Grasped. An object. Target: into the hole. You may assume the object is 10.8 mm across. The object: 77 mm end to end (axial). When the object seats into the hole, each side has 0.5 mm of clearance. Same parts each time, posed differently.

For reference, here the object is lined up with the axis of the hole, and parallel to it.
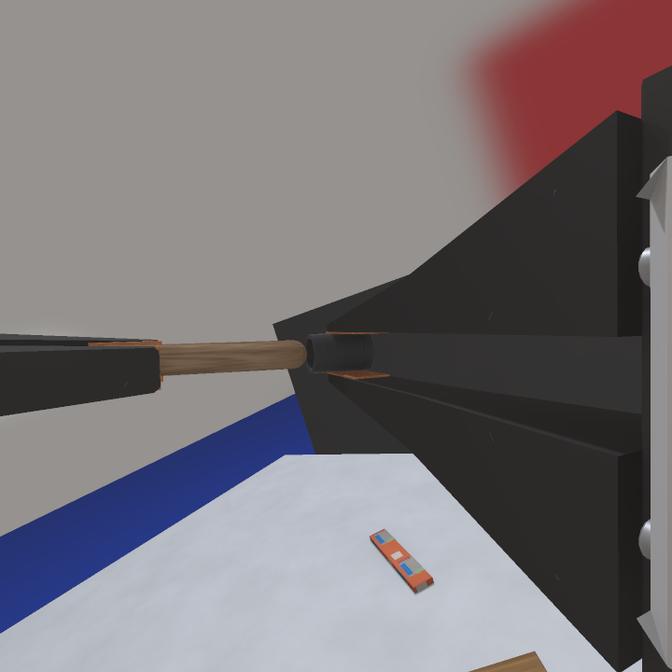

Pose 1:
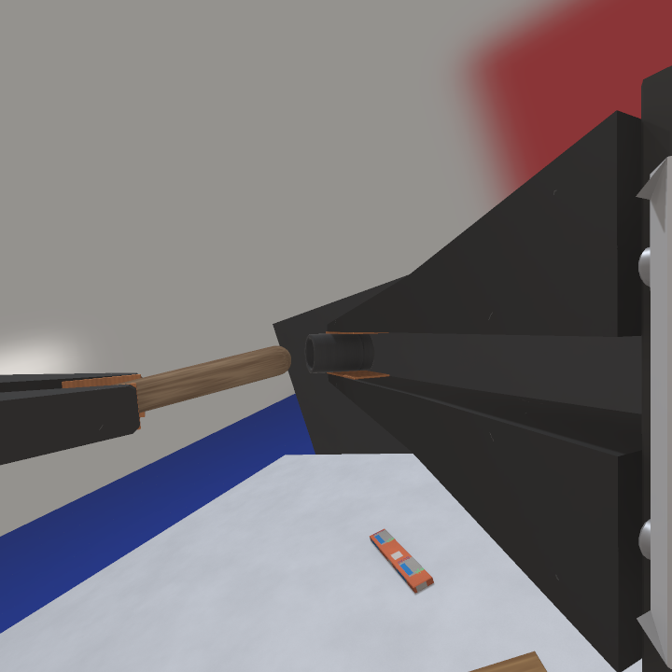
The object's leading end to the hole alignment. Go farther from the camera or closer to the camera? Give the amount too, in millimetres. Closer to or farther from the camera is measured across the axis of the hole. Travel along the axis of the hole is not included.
Farther, 5 mm
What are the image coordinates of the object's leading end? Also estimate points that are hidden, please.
(290,356)
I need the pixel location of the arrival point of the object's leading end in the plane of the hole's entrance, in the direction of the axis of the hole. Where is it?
(312,355)

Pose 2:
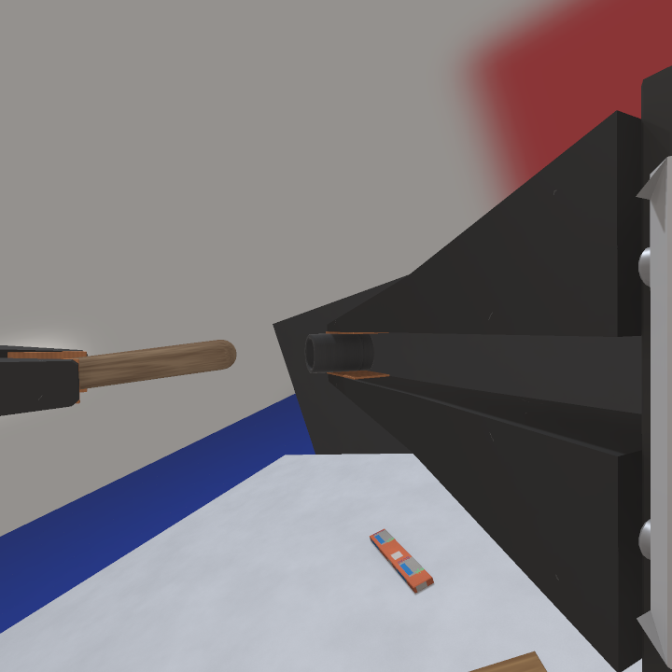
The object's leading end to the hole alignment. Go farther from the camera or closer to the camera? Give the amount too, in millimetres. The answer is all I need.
0 mm
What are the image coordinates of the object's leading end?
(236,352)
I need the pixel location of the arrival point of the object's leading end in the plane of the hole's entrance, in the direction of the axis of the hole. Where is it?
(309,349)

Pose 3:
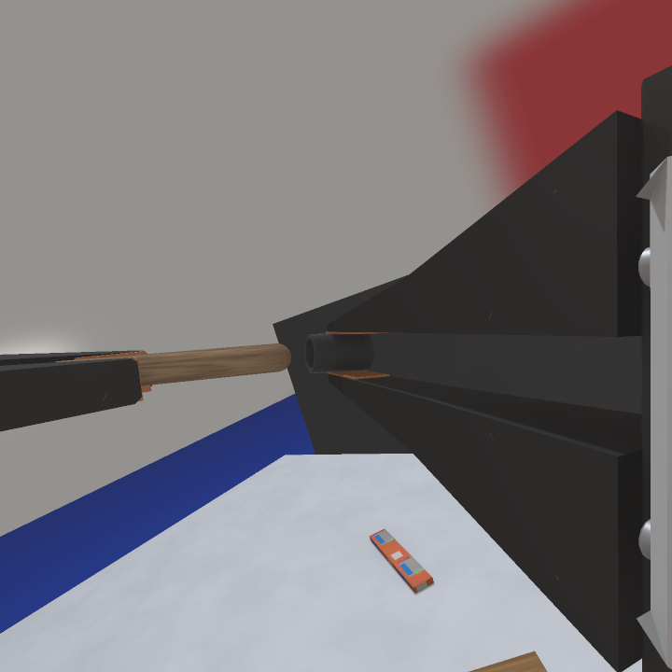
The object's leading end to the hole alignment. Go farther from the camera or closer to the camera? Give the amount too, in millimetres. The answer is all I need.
Closer, 2 mm
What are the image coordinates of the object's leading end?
(290,356)
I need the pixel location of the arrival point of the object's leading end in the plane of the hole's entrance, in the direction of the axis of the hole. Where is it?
(308,355)

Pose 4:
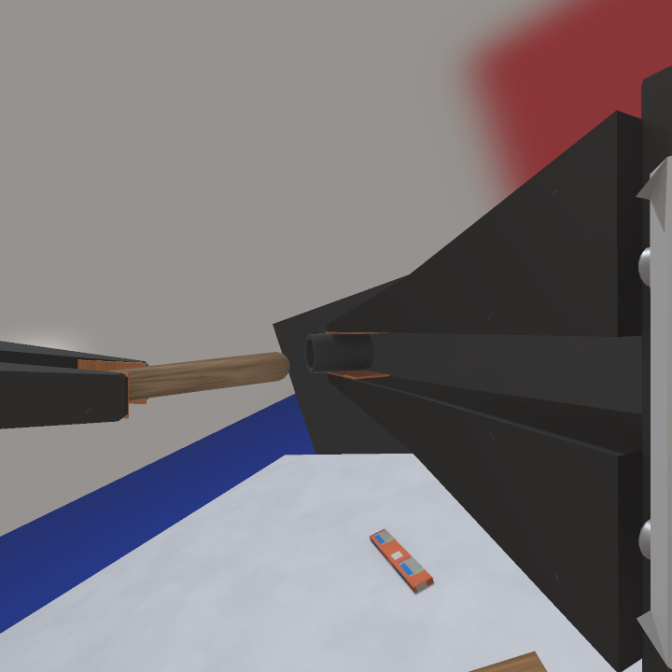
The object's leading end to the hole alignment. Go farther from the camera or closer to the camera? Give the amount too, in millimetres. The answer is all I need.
Farther, 1 mm
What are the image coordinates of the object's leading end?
(289,364)
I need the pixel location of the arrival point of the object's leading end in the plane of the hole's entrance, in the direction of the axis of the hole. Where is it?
(310,363)
